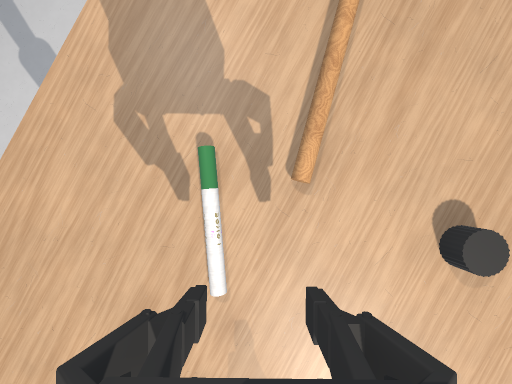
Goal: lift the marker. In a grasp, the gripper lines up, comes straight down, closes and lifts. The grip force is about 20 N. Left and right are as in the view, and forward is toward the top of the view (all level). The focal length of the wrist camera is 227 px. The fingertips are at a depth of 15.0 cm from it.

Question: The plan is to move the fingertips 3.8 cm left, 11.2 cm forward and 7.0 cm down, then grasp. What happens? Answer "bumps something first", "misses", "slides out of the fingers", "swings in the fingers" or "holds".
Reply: holds

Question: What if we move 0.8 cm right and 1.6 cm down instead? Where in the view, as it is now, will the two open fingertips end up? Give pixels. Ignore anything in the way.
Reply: [223, 292] and [312, 293]

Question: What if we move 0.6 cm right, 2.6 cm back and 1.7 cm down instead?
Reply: [220, 327] and [308, 328]

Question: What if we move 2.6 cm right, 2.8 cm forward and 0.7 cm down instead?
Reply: [246, 258] and [341, 259]

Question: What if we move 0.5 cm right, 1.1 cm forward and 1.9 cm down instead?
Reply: [219, 276] and [307, 277]
